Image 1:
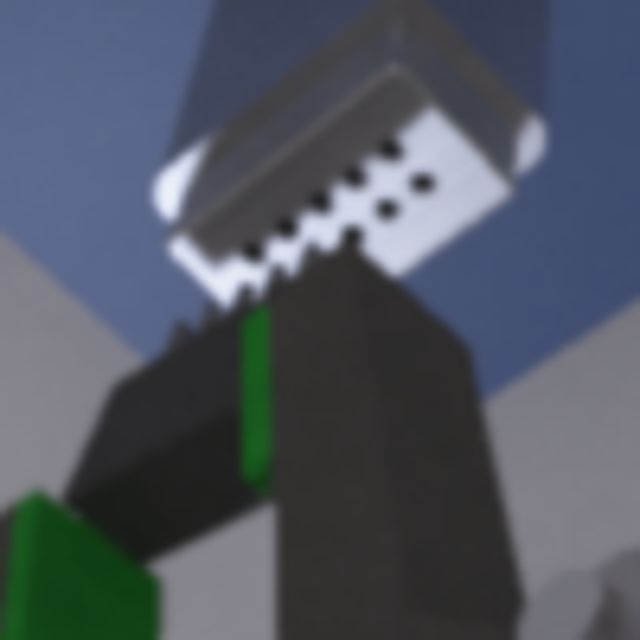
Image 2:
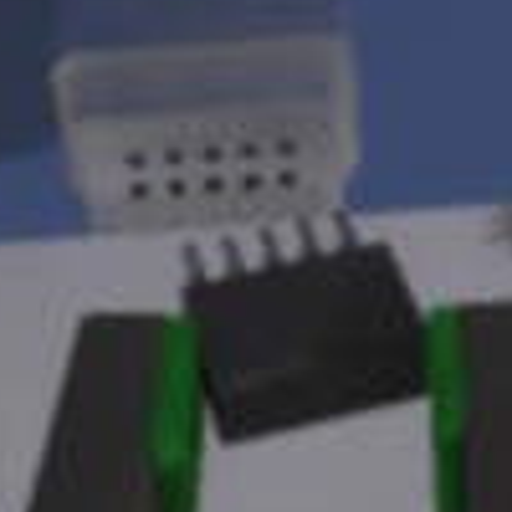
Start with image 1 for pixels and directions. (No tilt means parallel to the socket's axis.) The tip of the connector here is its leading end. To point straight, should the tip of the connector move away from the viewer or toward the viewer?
away

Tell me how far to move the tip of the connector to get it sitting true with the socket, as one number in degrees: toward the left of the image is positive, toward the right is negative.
7.2°

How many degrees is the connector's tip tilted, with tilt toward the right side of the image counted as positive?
7.2°

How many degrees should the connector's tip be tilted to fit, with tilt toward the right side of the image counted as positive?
-7.2°

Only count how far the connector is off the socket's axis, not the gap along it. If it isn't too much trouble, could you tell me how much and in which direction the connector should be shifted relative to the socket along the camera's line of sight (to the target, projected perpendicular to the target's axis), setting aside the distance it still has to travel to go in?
2 mm toward the camera

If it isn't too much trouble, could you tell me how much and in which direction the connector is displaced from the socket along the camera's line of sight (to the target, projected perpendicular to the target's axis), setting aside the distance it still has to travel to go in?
2 mm away from the camera

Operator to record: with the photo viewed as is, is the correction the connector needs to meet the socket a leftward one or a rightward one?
Rightward

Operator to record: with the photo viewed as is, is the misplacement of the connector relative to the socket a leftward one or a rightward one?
Leftward
